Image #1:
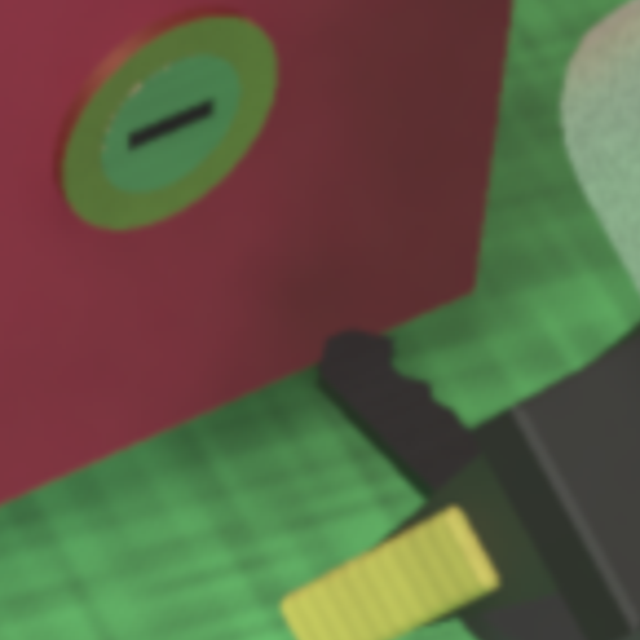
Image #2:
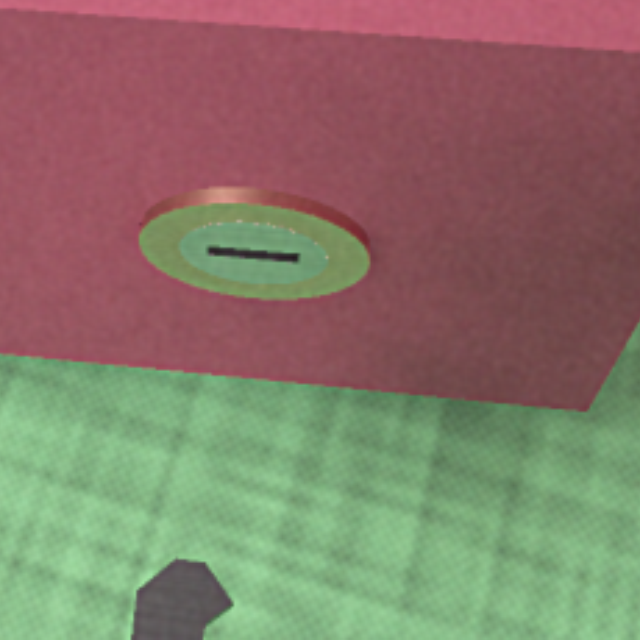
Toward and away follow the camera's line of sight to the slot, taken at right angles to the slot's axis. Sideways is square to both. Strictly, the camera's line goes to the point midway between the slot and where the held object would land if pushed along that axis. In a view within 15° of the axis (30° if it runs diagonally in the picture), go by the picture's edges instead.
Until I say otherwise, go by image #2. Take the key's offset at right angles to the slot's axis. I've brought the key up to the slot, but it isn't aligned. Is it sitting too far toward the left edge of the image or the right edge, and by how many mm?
The left edge, 3.1 mm

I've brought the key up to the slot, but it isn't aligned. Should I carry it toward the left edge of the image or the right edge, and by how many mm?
The right edge, 3.1 mm

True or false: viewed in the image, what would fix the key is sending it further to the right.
True
